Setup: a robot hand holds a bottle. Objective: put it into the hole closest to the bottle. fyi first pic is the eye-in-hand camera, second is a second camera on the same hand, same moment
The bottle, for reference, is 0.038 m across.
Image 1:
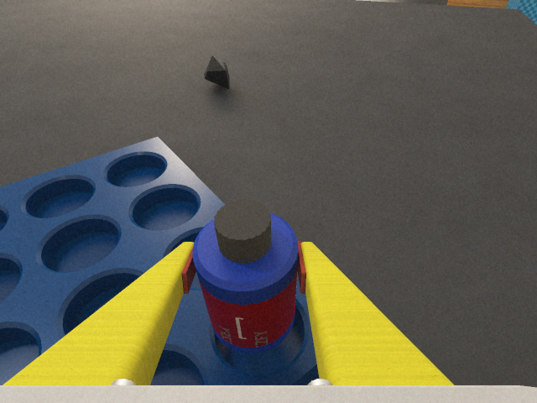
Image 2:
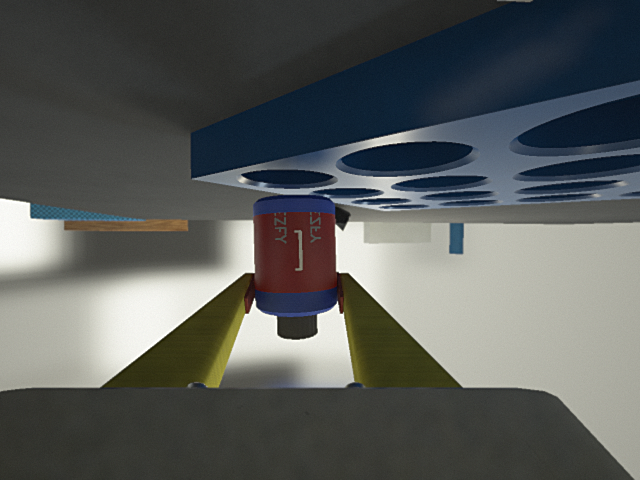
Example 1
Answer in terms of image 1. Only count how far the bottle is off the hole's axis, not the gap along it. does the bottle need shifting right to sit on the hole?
yes
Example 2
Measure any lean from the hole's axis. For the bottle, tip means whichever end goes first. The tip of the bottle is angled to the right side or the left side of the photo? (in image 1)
It is angled to the right side.
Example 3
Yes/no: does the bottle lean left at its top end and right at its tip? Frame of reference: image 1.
yes
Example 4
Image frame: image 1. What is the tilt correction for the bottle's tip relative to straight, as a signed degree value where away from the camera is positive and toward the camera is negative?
-2°
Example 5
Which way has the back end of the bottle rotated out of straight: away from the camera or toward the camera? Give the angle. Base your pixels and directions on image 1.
Toward the camera, 2°
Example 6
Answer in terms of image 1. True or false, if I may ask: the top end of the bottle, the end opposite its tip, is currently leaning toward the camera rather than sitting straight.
True
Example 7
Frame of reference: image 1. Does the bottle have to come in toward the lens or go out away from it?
in
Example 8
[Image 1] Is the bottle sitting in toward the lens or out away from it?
out
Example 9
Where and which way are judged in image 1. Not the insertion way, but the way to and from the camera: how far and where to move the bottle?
1 mm closer to the camera
